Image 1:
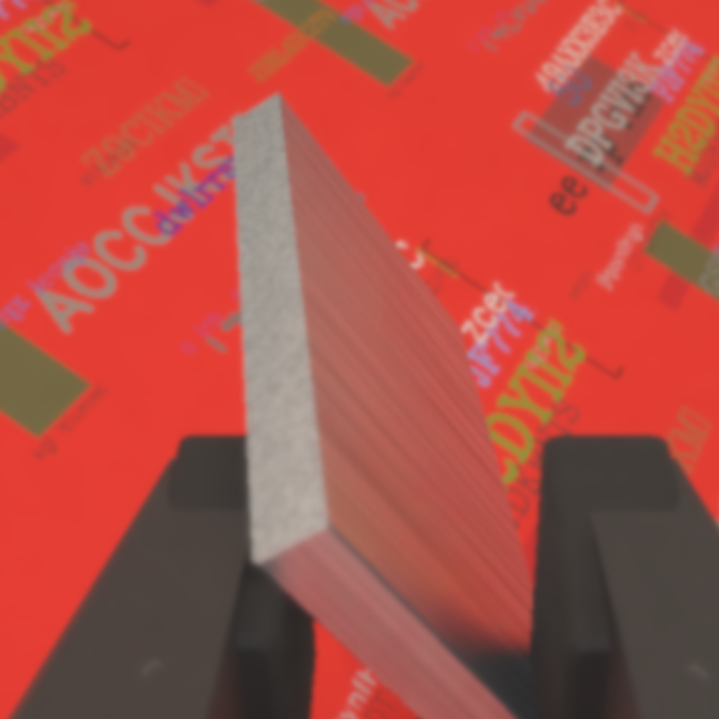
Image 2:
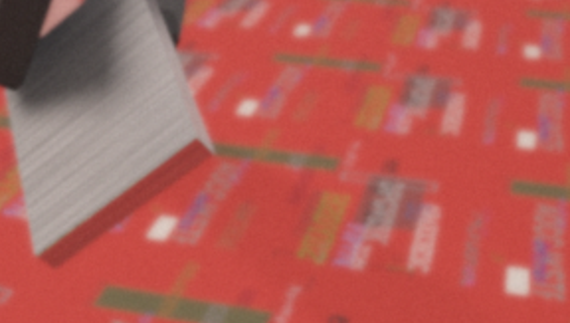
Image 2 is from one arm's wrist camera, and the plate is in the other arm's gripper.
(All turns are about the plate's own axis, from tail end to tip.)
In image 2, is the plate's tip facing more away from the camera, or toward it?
Toward
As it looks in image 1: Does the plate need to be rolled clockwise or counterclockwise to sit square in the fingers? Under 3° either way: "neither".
Clockwise
